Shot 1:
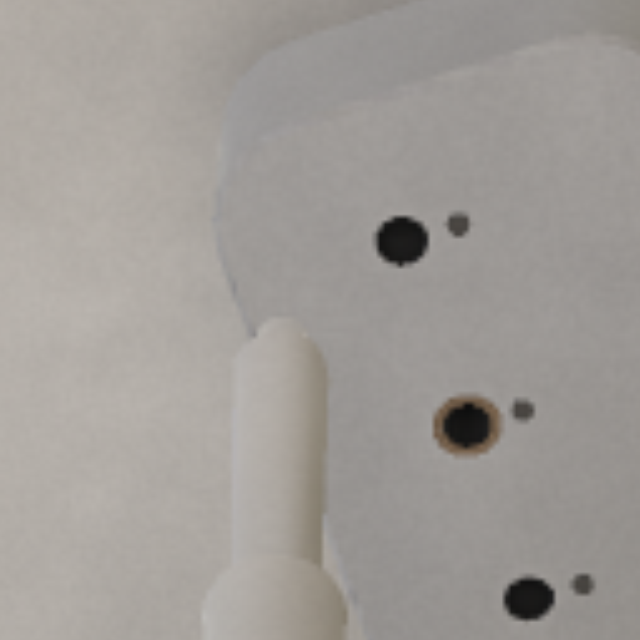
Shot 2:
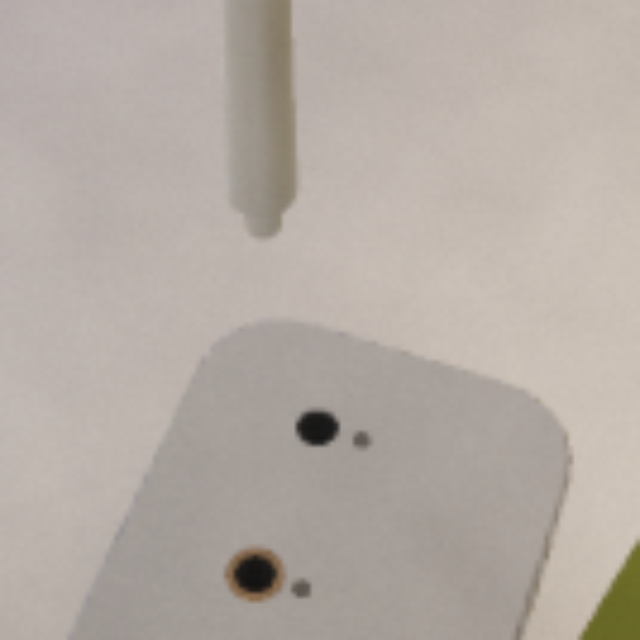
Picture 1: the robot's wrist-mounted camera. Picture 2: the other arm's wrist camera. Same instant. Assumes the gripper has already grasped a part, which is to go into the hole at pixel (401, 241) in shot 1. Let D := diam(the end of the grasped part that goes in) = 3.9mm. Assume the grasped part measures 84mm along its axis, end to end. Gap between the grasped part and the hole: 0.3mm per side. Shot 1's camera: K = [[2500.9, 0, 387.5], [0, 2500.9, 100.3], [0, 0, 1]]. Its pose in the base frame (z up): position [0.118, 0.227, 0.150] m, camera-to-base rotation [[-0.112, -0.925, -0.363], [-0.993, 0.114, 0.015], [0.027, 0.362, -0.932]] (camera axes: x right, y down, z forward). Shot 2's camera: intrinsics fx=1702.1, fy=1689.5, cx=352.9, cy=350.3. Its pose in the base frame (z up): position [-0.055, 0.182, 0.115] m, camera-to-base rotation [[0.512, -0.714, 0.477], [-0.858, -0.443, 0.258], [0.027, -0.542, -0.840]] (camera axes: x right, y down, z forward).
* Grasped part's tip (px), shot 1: (282, 338)
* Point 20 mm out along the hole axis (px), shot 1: (410, 344)
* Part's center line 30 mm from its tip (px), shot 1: (276, 542)
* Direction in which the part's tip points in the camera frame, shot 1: [-0.03, -0.36, 0.93]
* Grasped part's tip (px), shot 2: (263, 225)
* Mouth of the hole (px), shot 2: (317, 427)
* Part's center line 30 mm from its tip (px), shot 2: (256, 18)
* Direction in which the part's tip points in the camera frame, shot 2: [-0.03, 0.54, 0.84]
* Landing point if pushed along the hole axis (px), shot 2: (266, 359)
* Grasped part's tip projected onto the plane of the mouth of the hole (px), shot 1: (285, 205)

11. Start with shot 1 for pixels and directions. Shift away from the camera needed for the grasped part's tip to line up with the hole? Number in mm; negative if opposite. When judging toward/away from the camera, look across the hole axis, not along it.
3.8
